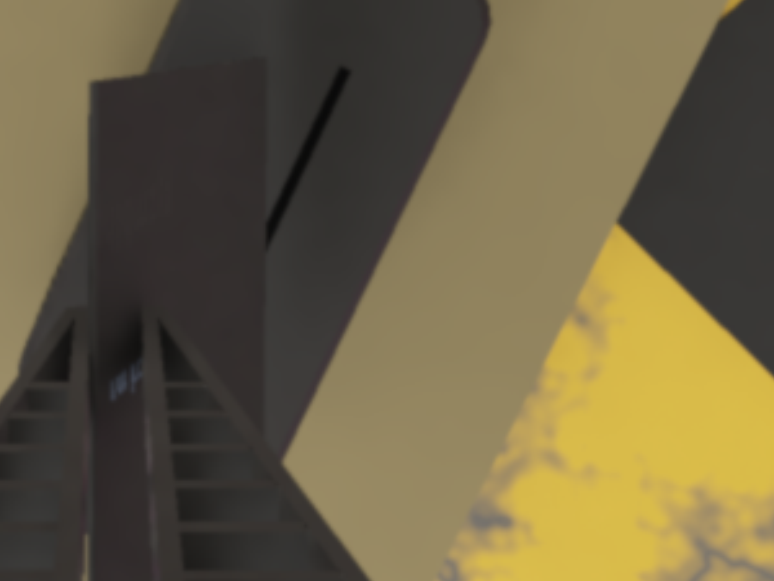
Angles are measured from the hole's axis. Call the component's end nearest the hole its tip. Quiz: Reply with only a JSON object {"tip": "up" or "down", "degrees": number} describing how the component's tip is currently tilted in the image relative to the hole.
{"tip": "down", "degrees": 5}
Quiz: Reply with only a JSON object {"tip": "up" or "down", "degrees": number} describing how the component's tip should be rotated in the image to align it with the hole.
{"tip": "up", "degrees": 5}
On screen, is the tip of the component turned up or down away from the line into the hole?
down
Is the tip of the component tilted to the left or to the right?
The tip is tilted to the right.
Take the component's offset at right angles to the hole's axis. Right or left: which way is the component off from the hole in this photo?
It's off to the left.
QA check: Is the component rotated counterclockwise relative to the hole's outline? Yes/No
Yes
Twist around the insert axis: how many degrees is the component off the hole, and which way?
24°, counterclockwise
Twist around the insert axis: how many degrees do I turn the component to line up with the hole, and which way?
24°, clockwise
